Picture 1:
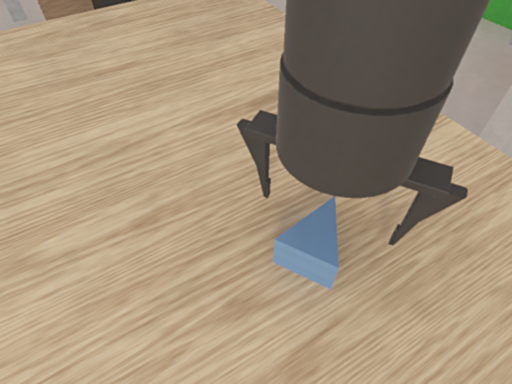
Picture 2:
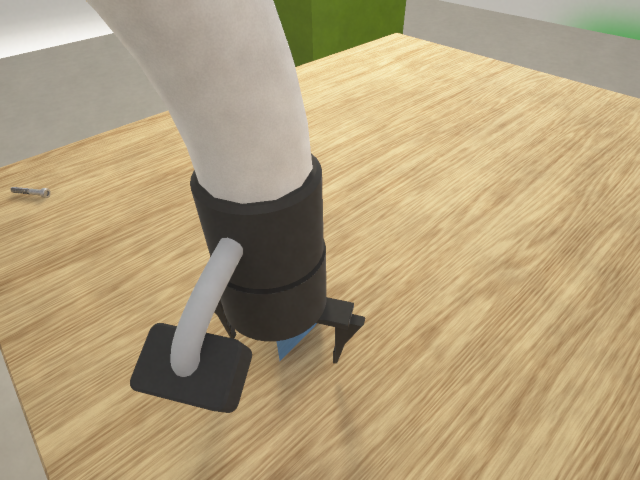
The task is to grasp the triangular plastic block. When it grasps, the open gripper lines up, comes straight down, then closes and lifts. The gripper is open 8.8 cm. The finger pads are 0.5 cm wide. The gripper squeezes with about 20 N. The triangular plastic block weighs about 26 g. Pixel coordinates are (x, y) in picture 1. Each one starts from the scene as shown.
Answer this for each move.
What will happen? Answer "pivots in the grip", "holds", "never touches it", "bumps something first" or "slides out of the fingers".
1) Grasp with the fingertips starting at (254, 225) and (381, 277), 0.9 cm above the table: holds
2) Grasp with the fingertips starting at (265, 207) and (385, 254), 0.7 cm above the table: holds
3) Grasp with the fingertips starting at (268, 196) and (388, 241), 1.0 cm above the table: holds
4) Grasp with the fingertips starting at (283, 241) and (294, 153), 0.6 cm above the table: bumps something first
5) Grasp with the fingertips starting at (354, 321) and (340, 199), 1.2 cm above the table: never touches it
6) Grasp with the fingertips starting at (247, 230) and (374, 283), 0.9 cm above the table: holds
